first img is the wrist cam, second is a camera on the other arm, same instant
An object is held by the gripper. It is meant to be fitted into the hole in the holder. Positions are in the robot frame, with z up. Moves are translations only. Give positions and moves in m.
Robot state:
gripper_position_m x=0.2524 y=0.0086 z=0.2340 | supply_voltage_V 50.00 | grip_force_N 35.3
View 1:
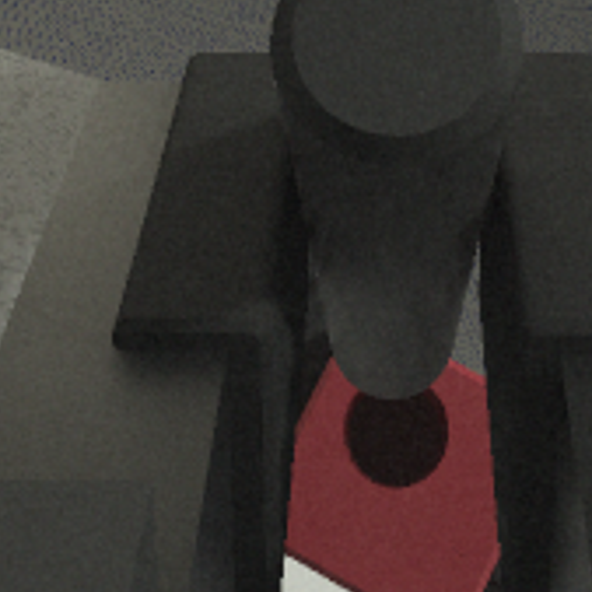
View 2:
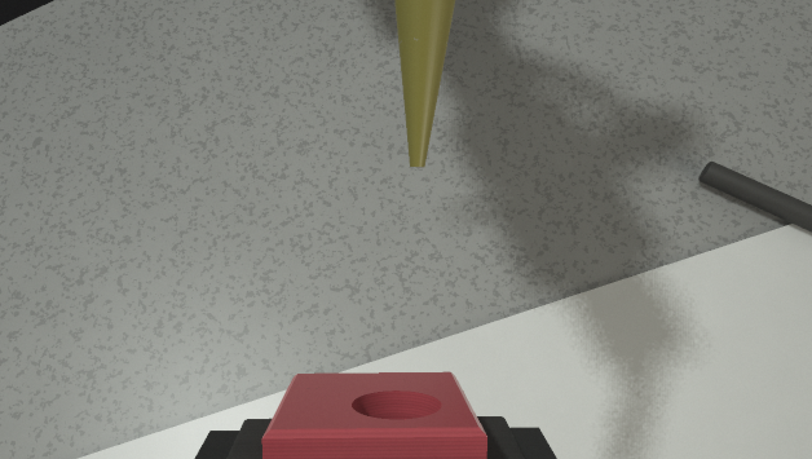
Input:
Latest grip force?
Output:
35.3 N

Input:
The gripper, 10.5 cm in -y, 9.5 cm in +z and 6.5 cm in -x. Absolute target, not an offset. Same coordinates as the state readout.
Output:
x=0.1874 y=-0.0964 z=0.3290
